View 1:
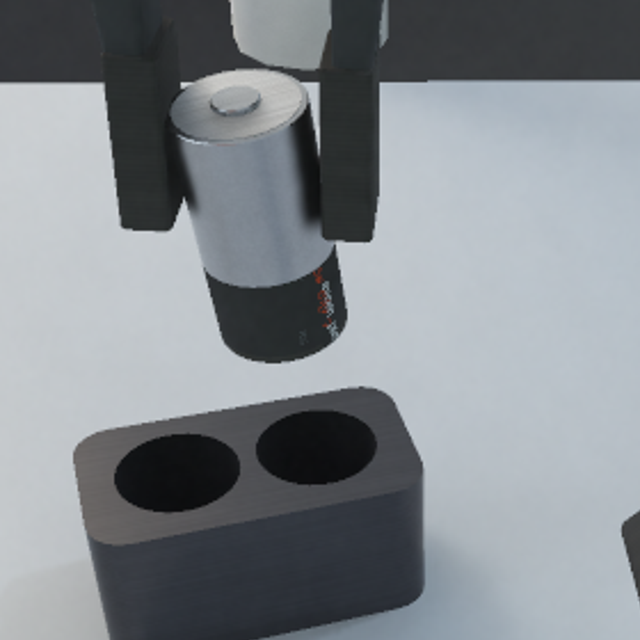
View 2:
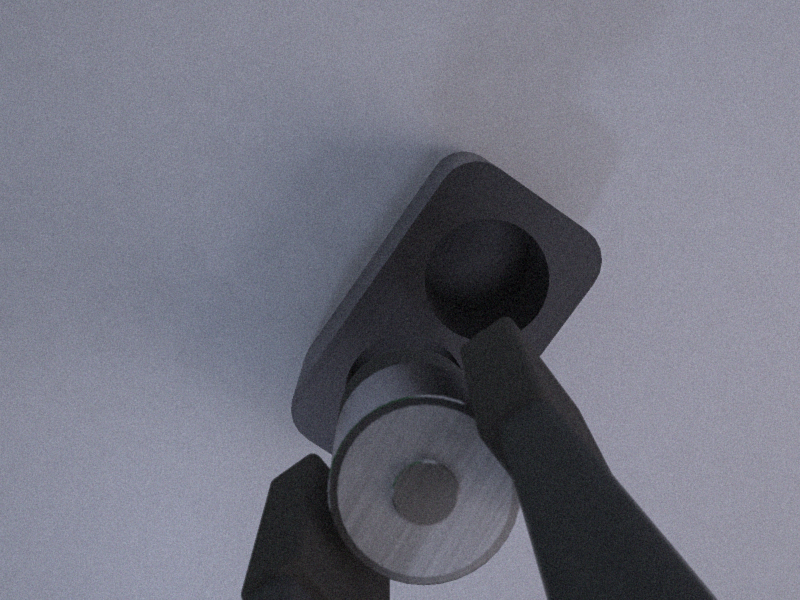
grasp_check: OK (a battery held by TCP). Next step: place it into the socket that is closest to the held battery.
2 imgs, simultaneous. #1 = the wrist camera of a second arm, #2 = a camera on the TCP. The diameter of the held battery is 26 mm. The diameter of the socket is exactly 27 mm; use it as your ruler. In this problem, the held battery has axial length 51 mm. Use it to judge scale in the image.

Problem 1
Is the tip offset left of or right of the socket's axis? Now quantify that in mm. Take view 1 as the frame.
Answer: 4.7 mm left
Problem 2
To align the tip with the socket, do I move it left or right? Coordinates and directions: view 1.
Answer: Right
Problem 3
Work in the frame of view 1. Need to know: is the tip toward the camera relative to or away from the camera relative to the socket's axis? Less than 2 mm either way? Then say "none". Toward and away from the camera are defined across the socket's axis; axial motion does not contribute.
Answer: Toward
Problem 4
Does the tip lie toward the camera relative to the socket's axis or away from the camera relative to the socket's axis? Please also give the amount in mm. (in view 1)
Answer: 4.8 mm toward
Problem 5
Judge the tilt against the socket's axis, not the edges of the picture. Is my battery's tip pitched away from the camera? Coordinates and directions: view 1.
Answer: Yes.
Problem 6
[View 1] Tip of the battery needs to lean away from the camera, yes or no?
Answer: No
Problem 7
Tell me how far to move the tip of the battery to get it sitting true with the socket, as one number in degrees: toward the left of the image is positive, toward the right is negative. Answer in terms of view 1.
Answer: 6°
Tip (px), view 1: [284, 323]
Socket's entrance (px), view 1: [316, 446]
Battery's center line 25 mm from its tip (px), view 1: [262, 221]
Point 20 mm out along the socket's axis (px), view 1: [311, 373]
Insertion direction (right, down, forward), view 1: [-0.04, 0.77, 0.64]
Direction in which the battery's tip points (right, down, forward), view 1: [0.05, 0.70, 0.71]
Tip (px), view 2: [409, 417]
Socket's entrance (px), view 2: [405, 393]
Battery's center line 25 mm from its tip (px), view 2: [416, 448]
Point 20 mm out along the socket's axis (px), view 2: [407, 423]
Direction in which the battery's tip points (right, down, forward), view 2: [-0.04, -0.09, 1.00]
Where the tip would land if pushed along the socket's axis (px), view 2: [405, 364]
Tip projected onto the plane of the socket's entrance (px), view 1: [296, 461]
